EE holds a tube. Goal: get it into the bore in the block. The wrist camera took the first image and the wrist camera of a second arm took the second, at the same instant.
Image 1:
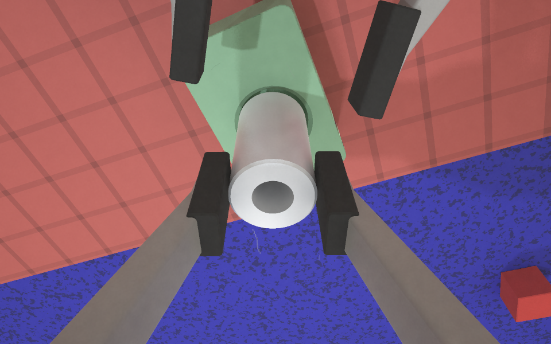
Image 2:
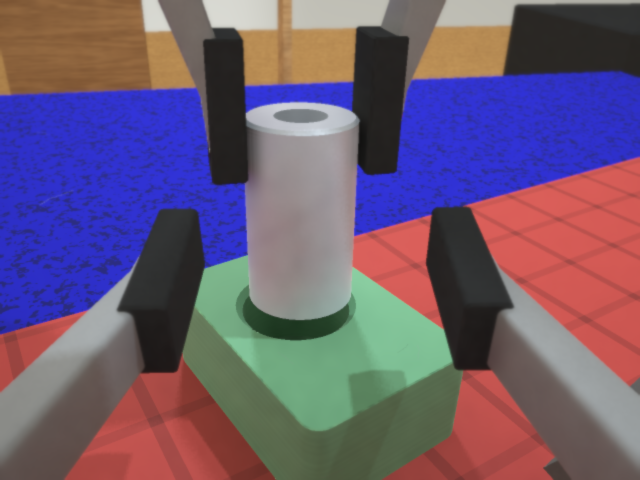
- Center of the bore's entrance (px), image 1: (273, 123)
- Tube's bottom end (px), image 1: (272, 123)
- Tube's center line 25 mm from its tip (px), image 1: (272, 152)
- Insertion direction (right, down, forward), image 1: [-0.01, -0.55, 0.84]
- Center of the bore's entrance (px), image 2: (296, 302)
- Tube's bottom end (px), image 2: (300, 291)
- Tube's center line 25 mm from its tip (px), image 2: (300, 216)
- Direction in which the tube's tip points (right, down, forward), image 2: [-0.02, 0.90, 0.45]
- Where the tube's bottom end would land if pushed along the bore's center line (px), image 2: (300, 308)
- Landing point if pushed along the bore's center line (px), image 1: (272, 117)
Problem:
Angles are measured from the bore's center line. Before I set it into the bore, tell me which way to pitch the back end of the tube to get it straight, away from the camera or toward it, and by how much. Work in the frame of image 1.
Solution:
Toward the camera by 2°
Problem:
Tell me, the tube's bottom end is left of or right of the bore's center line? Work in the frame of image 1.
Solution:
Left
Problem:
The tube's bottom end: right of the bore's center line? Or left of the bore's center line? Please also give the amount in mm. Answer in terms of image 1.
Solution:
0.7 mm left
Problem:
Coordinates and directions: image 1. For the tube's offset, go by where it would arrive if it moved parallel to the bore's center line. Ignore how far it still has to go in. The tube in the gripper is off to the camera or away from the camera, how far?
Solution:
To the camera, 3.1 mm.
